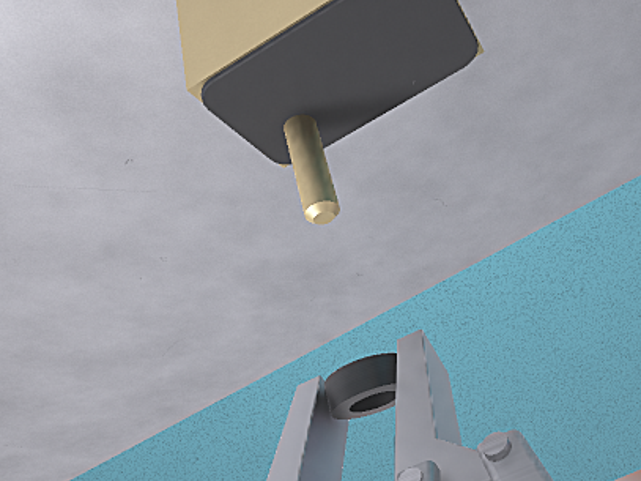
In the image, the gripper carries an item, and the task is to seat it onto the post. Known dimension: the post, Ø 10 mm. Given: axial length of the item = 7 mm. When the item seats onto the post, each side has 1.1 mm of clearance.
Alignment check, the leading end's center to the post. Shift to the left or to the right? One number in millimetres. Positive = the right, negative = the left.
-0.5

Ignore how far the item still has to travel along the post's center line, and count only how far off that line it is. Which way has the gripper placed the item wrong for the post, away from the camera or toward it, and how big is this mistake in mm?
Away from the camera, 3.5 mm.
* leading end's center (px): (366, 371)
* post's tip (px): (324, 218)
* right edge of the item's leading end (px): (407, 358)
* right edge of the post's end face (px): (334, 215)
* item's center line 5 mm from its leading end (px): (371, 391)
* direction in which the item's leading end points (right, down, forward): [-0.31, -0.80, 0.51]
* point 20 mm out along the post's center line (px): (339, 279)
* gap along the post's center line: 44.2 mm
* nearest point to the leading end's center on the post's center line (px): (362, 366)
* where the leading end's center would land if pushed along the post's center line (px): (327, 224)
